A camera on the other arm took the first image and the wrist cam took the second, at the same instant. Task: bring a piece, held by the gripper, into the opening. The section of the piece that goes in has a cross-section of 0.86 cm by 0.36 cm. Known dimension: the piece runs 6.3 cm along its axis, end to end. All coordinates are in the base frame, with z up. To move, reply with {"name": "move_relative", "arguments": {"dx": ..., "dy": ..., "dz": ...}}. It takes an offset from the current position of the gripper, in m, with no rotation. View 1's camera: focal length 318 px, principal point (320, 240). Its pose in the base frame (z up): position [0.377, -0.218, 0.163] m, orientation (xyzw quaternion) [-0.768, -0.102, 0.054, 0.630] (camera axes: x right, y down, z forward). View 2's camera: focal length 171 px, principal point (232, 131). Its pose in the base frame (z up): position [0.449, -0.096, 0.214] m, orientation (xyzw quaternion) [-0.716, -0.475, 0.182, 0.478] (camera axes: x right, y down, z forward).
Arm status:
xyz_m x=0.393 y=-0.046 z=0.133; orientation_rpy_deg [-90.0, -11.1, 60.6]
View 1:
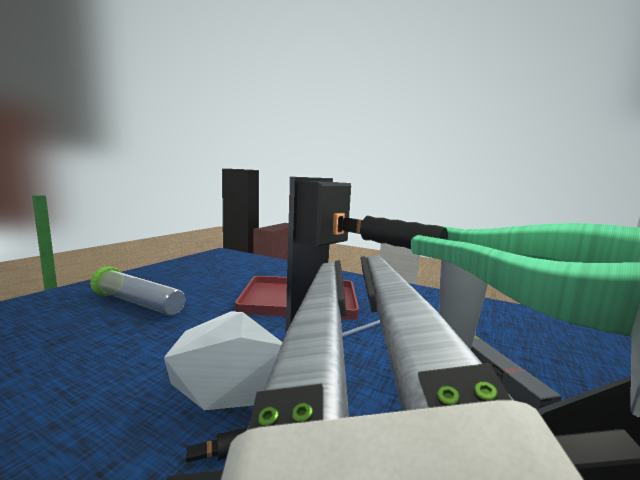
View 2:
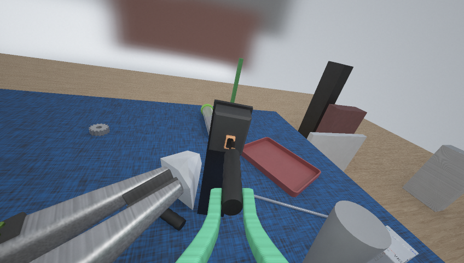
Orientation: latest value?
[-90.0, -11.1, 60.6]
